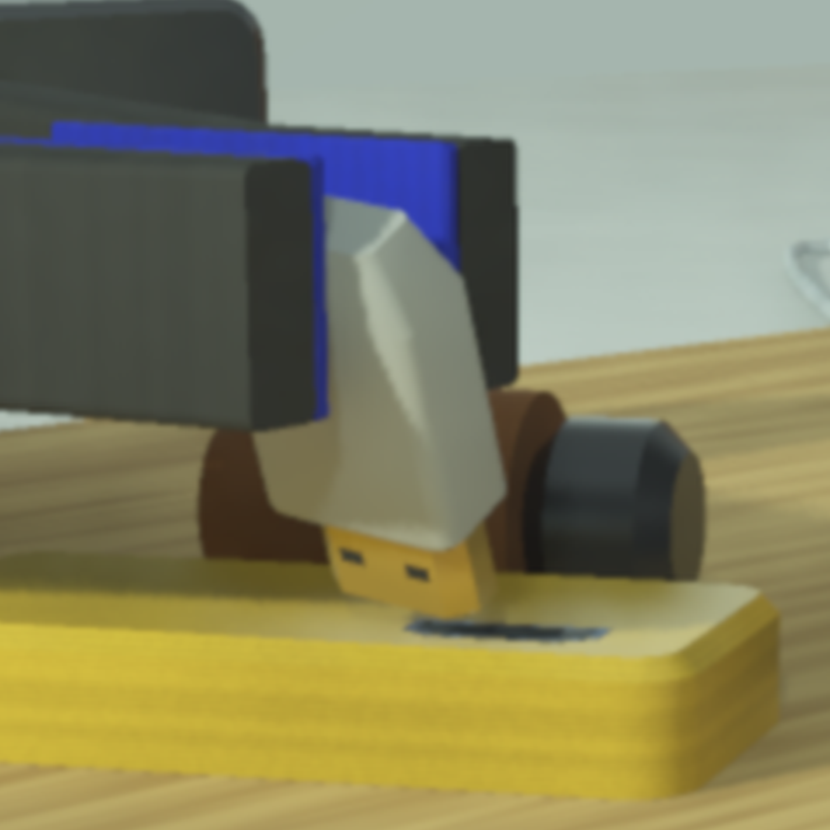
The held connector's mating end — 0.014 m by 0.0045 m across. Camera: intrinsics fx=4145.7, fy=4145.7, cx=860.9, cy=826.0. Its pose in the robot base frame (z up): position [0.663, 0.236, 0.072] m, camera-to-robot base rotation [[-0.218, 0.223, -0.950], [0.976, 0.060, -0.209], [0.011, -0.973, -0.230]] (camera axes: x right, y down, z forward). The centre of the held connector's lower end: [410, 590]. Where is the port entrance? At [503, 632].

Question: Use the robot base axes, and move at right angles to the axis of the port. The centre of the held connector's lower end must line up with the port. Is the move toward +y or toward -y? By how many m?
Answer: 0.007 m +y
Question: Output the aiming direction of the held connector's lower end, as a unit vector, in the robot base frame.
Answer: [-0.48, 0.01, -0.88]
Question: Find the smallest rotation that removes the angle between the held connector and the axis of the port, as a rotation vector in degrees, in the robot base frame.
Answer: [-1, -29, 0]
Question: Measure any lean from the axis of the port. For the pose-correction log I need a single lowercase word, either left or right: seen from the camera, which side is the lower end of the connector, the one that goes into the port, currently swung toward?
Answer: right
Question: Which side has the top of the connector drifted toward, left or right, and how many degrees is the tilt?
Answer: Left, 9°
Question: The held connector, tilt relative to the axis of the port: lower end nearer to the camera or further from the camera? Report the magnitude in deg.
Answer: 27° further
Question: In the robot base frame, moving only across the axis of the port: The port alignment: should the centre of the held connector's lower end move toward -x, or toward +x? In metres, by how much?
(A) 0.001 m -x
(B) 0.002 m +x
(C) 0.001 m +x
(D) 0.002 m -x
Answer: D
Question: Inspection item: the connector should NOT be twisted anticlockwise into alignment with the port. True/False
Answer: False
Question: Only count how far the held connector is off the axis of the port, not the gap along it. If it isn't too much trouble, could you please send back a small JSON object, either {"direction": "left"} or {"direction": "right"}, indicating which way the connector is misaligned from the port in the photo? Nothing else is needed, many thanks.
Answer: {"direction": "left"}
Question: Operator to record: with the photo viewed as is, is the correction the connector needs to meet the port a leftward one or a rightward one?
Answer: Rightward
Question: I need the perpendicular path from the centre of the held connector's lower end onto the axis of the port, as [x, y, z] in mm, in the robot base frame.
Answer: [-1.9, 7.1, 0.0]
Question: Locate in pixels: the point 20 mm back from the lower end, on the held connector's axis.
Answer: [362, 385]
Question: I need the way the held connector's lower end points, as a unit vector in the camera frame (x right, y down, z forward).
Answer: [0.11, 0.74, 0.66]
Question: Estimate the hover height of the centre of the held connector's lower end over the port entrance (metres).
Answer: 0.003
